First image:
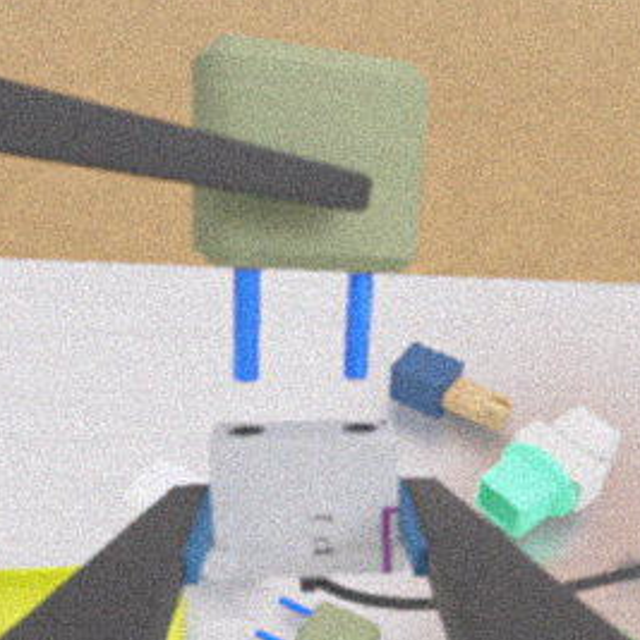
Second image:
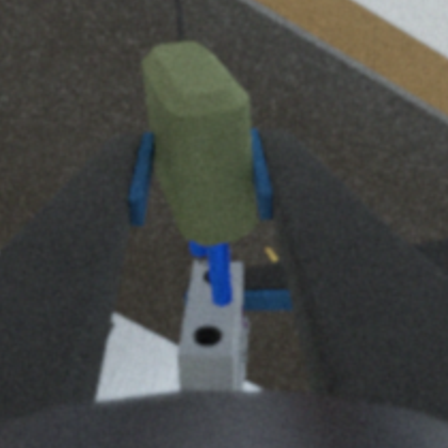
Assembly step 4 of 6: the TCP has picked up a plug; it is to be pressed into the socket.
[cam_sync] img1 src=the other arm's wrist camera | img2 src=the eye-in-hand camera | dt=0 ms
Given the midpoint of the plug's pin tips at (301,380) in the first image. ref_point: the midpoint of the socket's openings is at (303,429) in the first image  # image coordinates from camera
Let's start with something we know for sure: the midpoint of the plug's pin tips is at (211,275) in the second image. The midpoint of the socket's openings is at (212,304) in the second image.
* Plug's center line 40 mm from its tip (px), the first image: (311,114)
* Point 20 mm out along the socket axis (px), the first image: (299,308)
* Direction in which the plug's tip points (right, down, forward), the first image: [-0.06, 0.95, 0.30]
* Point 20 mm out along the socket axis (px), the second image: (209,232)
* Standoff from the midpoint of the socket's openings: 0.0084 m
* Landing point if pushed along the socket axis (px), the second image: (211,304)
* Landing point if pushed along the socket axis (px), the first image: (303,429)

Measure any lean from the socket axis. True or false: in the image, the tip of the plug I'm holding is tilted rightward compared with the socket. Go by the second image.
True

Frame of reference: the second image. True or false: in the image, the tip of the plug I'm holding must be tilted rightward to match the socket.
False

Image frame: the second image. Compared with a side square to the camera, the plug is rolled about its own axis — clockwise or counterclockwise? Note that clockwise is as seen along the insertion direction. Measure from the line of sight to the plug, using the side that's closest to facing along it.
Counterclockwise

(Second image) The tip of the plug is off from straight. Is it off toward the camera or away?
toward

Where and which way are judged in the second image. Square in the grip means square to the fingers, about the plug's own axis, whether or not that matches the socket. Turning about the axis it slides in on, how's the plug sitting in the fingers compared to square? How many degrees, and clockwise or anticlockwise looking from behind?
14 degrees anticlockwise

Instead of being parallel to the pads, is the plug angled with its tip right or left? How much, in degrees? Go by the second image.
Right, 3°

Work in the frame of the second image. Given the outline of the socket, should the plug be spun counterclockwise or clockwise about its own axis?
Clockwise

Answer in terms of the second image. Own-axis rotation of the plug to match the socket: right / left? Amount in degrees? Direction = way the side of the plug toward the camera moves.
Left, 20°
